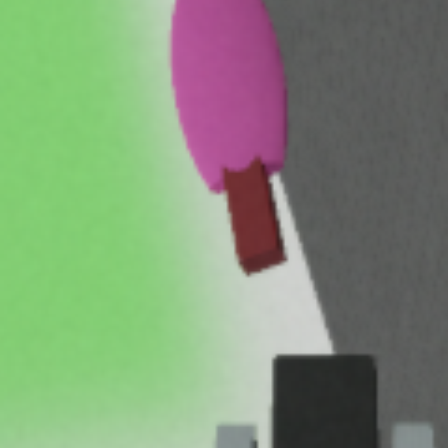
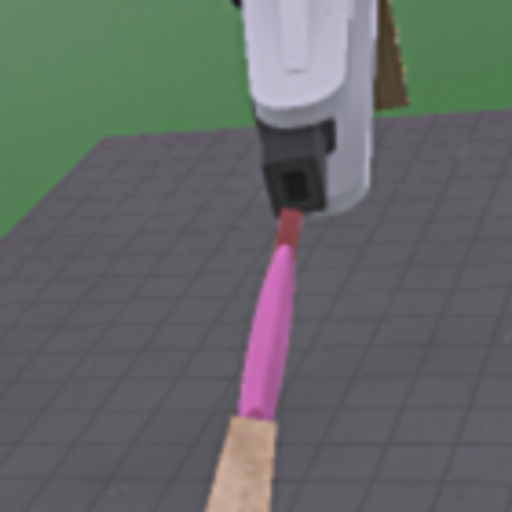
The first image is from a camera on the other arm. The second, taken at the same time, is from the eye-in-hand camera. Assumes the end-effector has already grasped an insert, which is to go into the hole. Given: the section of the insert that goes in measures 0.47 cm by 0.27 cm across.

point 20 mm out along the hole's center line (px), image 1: (324, 231)
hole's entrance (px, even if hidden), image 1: (324, 382)
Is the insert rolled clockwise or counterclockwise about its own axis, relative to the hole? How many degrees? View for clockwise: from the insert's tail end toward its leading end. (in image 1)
19° clockwise
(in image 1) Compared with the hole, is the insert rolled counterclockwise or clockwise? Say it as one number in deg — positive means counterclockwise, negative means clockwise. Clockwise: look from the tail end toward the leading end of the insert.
-19
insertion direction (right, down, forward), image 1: [0.00, 0.70, -0.72]
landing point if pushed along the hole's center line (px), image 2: (289, 149)
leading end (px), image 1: (262, 261)
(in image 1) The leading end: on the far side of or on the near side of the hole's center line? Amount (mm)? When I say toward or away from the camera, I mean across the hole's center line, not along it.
0.7 mm to the far side
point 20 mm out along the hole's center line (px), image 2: (295, 282)
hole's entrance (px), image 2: (294, 187)
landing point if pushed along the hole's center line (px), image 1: (257, 386)
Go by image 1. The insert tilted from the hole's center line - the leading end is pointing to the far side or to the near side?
far side
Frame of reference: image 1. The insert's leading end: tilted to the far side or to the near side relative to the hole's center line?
far side
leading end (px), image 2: (290, 225)
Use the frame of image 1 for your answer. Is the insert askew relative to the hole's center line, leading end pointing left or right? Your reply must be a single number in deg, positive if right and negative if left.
10
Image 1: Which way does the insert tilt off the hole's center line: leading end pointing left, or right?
right
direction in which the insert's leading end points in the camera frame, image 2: [0.11, -0.54, 0.84]
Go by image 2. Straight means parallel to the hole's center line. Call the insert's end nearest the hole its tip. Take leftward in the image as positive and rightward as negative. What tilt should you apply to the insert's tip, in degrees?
5°
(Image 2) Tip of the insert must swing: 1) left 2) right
1
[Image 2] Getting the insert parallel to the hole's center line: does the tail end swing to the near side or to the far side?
far side
